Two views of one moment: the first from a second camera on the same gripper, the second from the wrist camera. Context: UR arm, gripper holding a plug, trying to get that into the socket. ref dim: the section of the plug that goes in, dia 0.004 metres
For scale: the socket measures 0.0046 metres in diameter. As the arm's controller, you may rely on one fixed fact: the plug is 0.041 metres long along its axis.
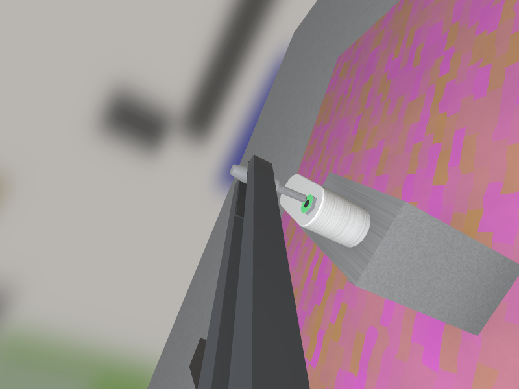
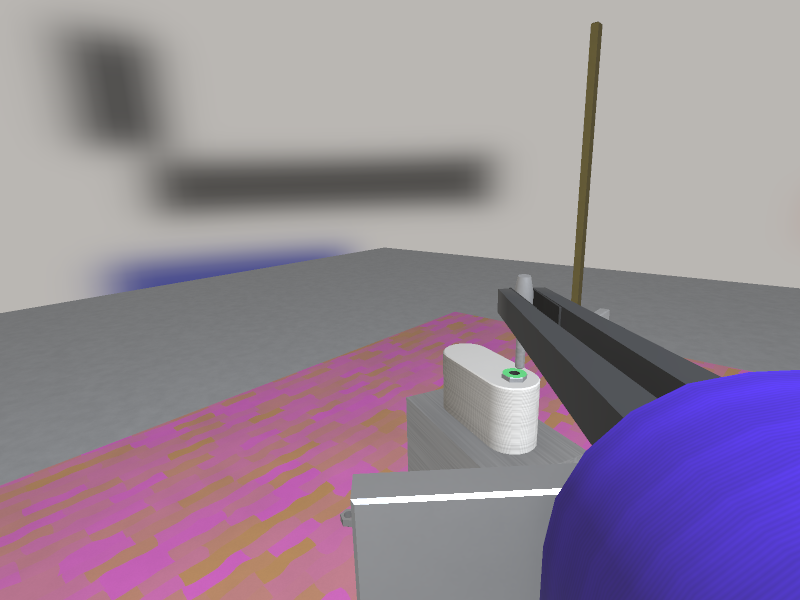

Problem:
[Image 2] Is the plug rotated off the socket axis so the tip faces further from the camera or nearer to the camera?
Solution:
further

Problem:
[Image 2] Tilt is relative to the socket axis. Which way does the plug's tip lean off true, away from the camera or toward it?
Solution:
Away
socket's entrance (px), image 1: (306,203)
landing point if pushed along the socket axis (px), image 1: (309,201)
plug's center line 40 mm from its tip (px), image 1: (234,170)
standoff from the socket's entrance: 2 mm
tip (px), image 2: (519,367)
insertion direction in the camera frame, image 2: [0.03, 0.97, 0.25]
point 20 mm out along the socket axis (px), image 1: (273,187)
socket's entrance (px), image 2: (514,372)
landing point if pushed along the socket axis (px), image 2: (519,372)
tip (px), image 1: (305,199)
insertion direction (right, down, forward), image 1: [0.87, 0.41, 0.28]

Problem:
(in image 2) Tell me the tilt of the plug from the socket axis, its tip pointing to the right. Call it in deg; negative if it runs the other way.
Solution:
-0.5
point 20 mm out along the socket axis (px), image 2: (516,329)
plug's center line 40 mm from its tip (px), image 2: (524,278)

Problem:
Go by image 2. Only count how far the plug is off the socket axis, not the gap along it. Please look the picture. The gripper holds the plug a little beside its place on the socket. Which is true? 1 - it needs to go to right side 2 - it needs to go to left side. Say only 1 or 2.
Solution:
2

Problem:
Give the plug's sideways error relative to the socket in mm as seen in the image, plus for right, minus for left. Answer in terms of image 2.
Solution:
+2 mm

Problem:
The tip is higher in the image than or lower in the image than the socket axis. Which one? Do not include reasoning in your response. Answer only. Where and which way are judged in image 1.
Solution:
higher

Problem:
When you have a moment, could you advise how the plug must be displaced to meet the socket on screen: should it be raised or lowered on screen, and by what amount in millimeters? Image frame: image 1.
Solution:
Lowered, 2 mm
